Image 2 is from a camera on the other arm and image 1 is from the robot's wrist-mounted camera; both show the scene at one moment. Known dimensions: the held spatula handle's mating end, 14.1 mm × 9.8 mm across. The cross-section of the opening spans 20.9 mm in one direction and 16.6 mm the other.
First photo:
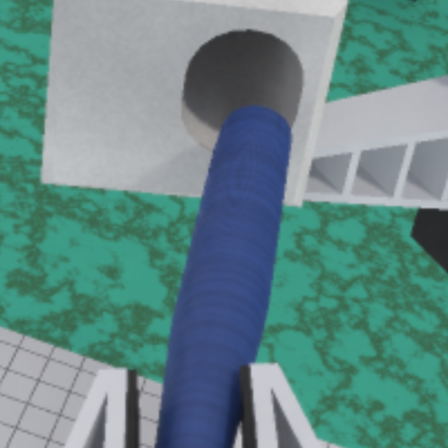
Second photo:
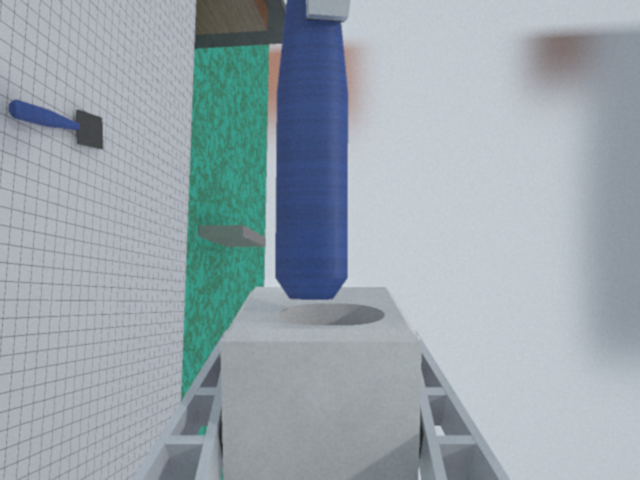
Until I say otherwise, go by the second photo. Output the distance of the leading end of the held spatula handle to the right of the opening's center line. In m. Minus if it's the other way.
-0.0039
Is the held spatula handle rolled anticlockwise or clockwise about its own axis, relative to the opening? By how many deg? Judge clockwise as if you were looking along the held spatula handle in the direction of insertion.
9° clockwise
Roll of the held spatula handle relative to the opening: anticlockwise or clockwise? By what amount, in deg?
9° clockwise
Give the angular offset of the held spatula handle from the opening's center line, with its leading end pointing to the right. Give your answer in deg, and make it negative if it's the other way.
0
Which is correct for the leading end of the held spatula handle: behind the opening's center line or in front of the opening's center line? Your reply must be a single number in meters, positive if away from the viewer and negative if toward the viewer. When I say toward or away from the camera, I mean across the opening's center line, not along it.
-0.0022
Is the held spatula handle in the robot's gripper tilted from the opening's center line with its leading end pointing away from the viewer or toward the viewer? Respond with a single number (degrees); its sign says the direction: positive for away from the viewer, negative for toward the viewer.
-10
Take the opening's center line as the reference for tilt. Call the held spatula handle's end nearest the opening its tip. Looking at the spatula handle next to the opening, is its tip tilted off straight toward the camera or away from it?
Its tip is tilted off toward the camera.
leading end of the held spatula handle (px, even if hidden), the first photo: [254, 133]
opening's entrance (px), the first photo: [241, 95]
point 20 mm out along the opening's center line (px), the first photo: [250, 178]
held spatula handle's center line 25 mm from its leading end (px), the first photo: [233, 240]
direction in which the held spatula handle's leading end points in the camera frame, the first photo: [0.14, -0.54, 0.83]
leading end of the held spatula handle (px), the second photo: [311, 298]
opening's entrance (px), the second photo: [331, 313]
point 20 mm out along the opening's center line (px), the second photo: [331, 211]
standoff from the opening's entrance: 0.0035 m
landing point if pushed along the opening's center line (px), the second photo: [311, 316]
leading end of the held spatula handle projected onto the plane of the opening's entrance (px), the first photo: [252, 120]
